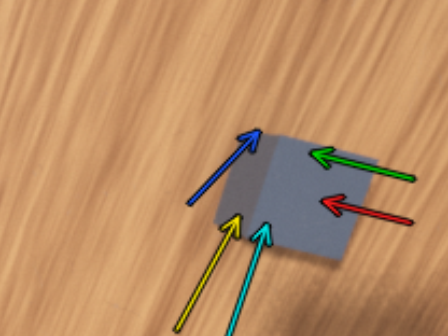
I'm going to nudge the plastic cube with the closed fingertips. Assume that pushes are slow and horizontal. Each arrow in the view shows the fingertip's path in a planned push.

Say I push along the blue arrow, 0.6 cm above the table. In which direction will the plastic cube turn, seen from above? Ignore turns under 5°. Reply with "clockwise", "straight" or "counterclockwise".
clockwise
